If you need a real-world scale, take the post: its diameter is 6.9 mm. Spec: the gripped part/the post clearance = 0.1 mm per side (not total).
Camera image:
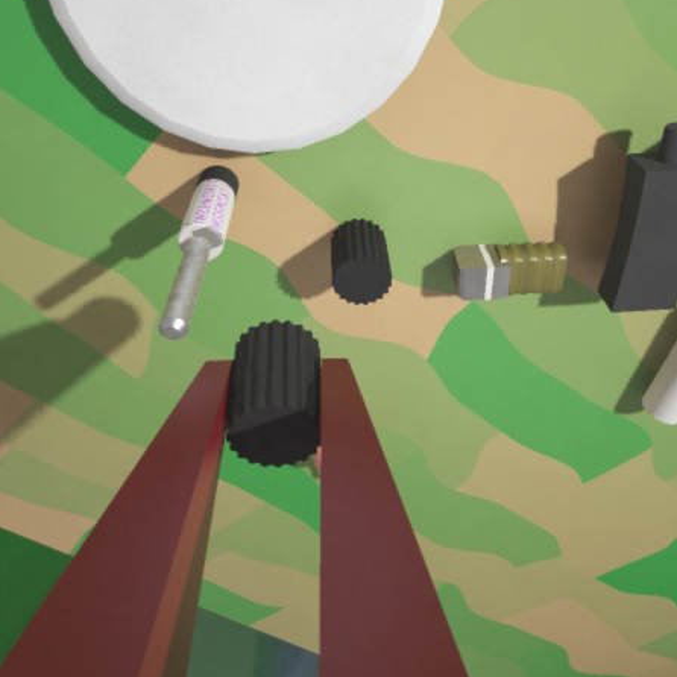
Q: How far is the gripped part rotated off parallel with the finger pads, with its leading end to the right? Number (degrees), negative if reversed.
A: -3

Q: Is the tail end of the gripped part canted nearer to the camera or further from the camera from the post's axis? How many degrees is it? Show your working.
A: Leading end at (277, 351)
20 mm back along its center line: (276, 421)
If it were straight, that would be at (271, 419)
The difference has a component of 1.0 px further from the camera
At about 3.3 px/mm, that's 1.0 / 3.3 = 0.3 mm
Its tail end leans asin(0.3 / 20) = 1° that way, so its leading end points nearer to the camera
So: Further, 1 deg
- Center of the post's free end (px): (171, 333)
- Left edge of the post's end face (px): (163, 331)
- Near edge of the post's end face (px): (172, 327)
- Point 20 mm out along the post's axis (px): (150, 400)
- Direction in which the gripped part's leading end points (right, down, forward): [-0.06, -0.56, 0.83]

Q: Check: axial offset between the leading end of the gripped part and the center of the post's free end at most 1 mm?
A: Yes
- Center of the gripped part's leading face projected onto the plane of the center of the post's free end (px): (277, 349)
